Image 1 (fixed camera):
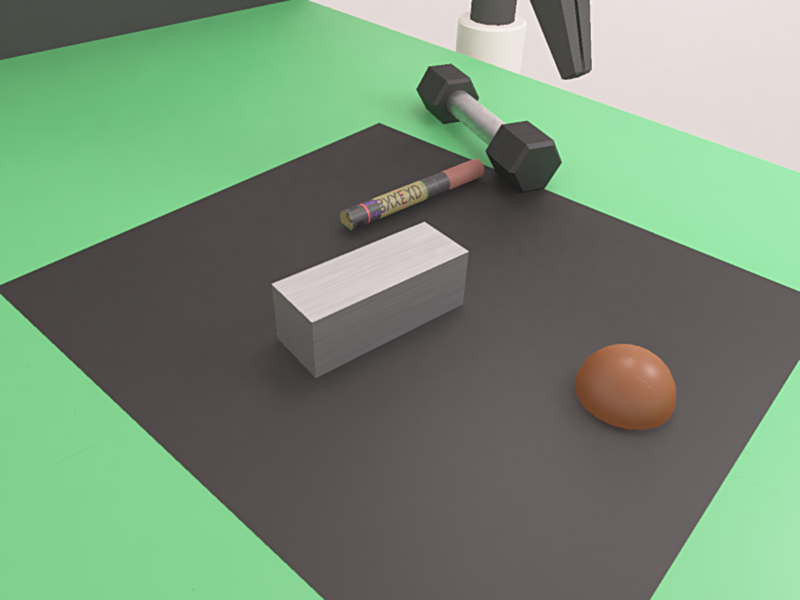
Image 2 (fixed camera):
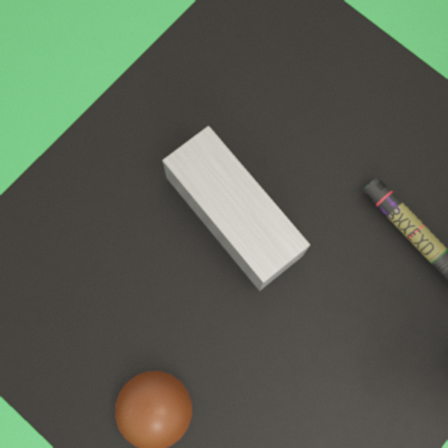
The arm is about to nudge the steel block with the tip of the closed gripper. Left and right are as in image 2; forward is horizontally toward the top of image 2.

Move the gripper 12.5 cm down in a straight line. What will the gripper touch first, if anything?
The dumbbell
